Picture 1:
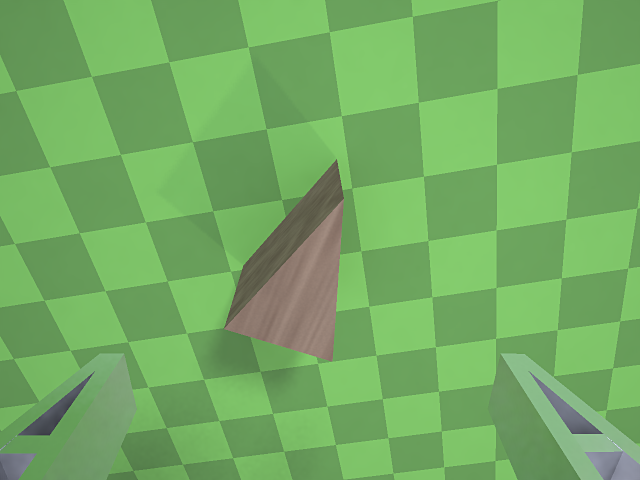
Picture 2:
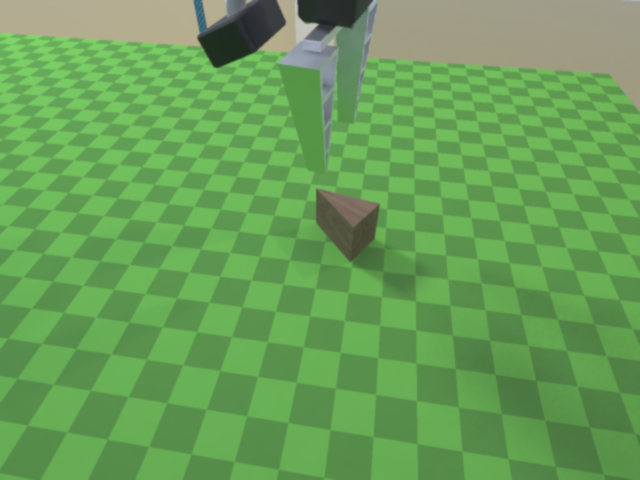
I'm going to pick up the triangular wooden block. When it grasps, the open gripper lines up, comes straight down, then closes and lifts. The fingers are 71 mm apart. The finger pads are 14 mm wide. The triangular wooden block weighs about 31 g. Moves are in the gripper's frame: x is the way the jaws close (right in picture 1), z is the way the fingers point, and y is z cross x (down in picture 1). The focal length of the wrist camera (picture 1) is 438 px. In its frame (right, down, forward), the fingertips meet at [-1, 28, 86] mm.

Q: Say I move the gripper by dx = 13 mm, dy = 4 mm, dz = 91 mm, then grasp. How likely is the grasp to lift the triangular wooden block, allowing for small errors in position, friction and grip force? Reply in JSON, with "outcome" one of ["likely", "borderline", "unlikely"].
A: {"outcome": "likely"}

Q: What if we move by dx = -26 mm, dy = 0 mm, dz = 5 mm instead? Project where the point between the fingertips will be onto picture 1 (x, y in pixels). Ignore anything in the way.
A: [187, 363]

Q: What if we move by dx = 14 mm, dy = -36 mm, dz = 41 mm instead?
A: [371, 151]

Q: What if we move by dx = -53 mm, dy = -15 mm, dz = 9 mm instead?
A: [44, 293]

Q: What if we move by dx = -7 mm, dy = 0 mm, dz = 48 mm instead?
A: [291, 264]

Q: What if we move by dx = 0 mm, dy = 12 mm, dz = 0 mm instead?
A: [313, 428]
